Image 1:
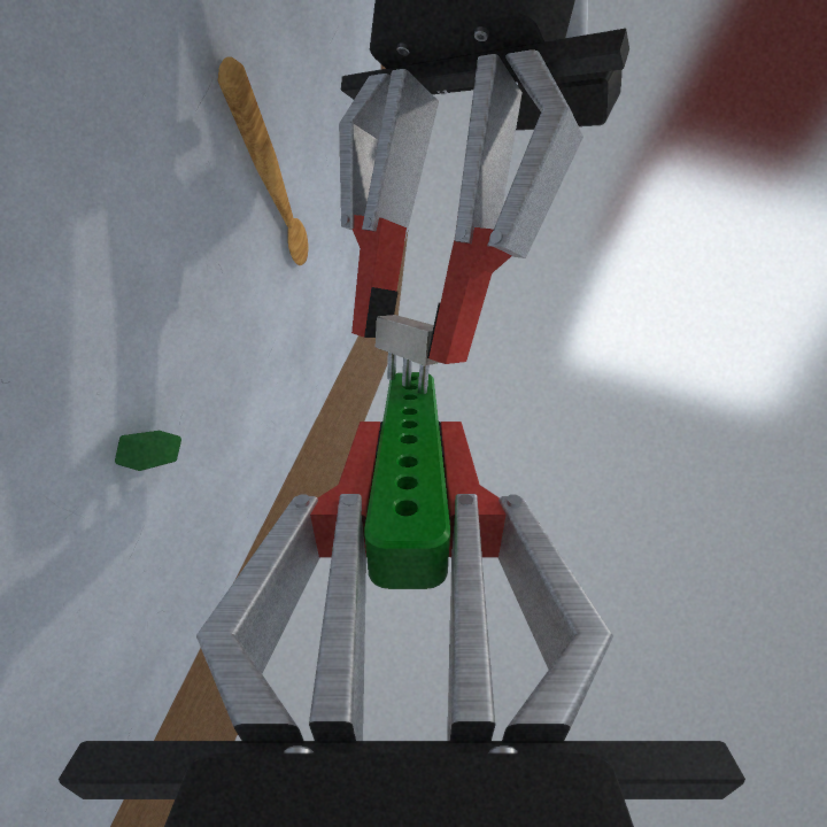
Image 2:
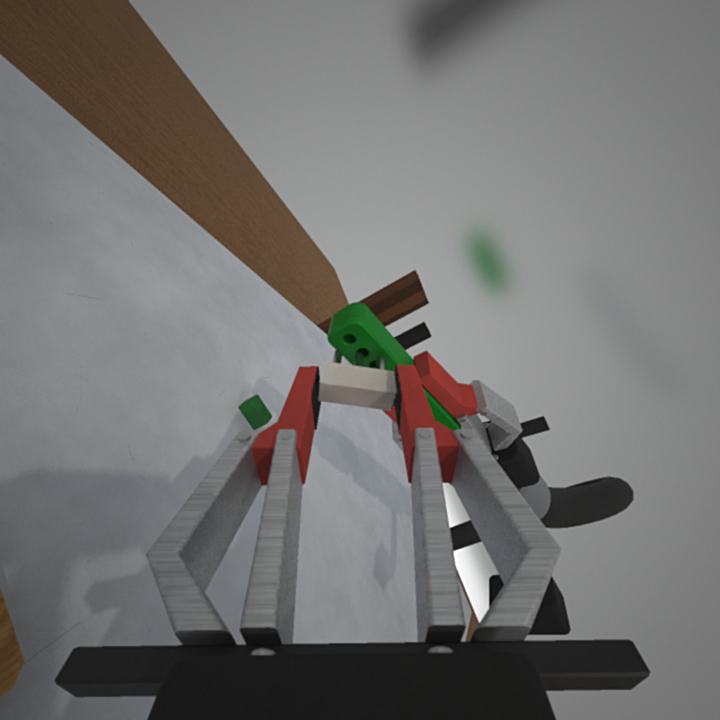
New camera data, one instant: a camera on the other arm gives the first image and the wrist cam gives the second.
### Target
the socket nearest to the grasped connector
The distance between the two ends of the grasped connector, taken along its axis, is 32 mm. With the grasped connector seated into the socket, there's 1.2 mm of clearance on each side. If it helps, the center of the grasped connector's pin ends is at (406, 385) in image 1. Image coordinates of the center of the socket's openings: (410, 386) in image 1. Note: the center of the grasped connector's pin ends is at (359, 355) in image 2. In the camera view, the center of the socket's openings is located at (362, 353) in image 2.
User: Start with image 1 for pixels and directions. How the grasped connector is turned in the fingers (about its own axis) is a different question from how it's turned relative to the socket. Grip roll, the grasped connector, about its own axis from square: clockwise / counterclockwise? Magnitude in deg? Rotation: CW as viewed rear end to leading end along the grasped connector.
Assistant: clockwise, 9 degrees
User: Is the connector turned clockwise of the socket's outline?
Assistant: No.
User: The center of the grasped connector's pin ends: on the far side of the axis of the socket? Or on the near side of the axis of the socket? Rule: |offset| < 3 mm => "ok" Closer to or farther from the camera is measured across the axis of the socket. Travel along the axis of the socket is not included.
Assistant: ok
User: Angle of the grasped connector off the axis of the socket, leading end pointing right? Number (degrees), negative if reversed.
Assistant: -4
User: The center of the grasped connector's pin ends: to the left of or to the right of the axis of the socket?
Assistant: left
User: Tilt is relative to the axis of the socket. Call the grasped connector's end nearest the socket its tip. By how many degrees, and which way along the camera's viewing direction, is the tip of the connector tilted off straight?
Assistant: 3° toward the camera
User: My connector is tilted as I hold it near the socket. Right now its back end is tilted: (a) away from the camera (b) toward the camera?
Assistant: a
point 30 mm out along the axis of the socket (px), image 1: (410, 329)
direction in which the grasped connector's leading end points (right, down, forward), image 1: [-0.07, 0.90, 0.42]
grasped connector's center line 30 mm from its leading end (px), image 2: (356, 393)
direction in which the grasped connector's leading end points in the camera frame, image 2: [0.04, -0.63, 0.77]
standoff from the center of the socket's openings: 0.8 mm
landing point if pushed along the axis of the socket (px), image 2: (359, 355)
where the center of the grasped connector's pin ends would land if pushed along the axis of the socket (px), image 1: (406, 386)
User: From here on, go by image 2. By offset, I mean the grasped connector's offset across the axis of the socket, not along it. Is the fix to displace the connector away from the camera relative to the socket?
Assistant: No
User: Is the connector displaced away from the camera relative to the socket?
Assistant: Yes
